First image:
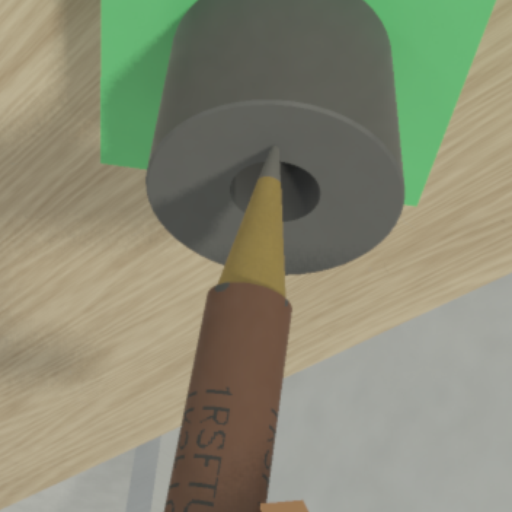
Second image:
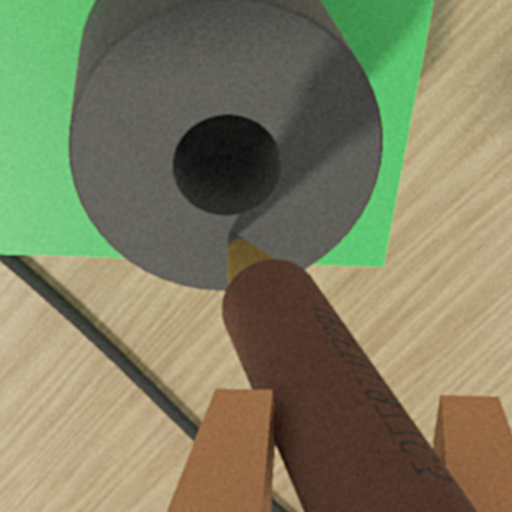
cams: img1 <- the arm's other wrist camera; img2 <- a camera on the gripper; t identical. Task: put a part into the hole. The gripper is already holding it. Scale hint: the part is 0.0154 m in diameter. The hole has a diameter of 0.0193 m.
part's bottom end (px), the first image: [275, 148]
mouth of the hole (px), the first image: [274, 192]
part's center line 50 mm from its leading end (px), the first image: [235, 386]
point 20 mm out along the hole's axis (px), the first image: [270, 268]
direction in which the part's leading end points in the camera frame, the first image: [0.22, -0.77, 0.60]
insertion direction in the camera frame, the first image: [0.14, -0.67, 0.73]
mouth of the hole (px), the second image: [227, 166]
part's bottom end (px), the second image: [231, 236]
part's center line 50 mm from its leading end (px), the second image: [294, 348]
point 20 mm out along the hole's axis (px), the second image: [238, 217]
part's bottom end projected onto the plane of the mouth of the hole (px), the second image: [231, 235]
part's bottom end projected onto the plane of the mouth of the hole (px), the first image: [275, 147]
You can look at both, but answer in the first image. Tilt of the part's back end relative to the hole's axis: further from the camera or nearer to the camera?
further
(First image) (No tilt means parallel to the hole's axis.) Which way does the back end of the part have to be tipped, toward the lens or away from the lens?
Toward the lens
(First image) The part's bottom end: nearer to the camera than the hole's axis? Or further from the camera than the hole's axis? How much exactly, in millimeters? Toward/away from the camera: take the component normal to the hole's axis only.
nearer, 14 mm
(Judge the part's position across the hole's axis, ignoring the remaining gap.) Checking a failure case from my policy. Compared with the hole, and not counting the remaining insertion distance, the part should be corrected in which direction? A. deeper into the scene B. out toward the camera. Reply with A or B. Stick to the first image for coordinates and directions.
A
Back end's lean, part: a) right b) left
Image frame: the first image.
b
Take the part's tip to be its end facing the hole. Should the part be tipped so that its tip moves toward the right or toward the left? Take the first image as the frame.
Its tip should move toward the left.
